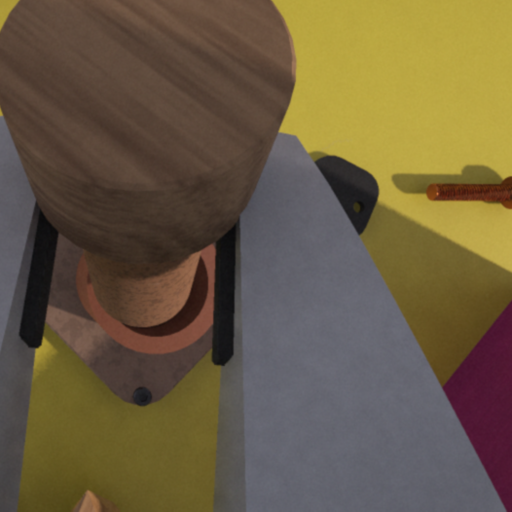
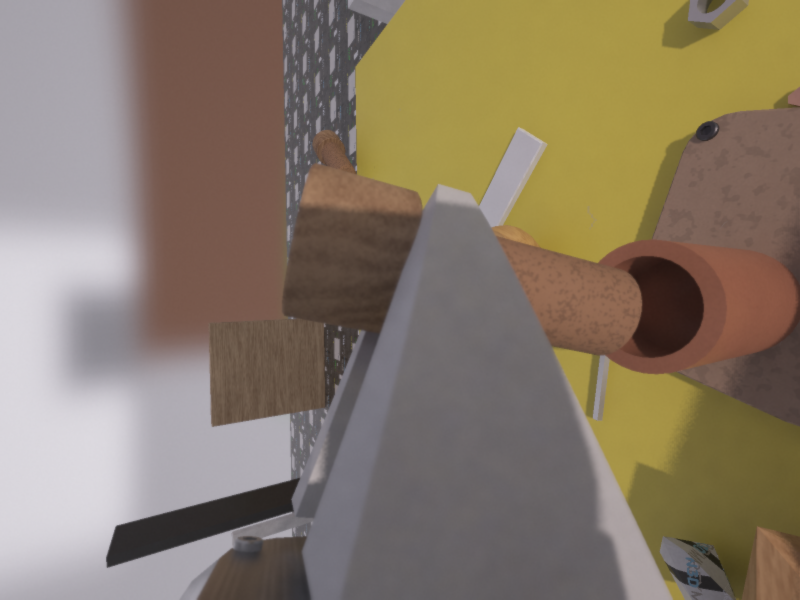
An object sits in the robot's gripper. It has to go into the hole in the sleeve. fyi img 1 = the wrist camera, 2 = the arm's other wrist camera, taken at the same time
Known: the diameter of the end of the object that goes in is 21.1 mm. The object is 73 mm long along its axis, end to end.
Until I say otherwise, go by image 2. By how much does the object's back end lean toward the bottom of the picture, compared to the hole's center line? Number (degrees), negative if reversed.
-14

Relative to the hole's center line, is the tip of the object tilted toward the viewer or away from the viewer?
toward

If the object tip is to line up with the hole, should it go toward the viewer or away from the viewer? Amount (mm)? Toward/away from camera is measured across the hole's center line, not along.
toward, 4.5 mm

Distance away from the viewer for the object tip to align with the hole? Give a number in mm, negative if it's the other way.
-4.5
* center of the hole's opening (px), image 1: (156, 283)
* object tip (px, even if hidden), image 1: (141, 280)
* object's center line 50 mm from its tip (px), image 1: (142, 167)
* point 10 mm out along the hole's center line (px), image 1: (166, 284)
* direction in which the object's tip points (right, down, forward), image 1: [0.03, 0.40, 0.92]
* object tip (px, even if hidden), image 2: (609, 312)
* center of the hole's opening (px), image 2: (642, 306)
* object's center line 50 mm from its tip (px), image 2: (411, 266)
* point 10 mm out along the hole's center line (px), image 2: (618, 308)
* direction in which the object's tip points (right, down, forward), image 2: [0.95, 0.20, 0.23]
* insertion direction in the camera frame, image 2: [0.87, -0.02, 0.50]
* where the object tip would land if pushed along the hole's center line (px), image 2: (624, 311)
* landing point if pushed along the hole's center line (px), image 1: (137, 279)
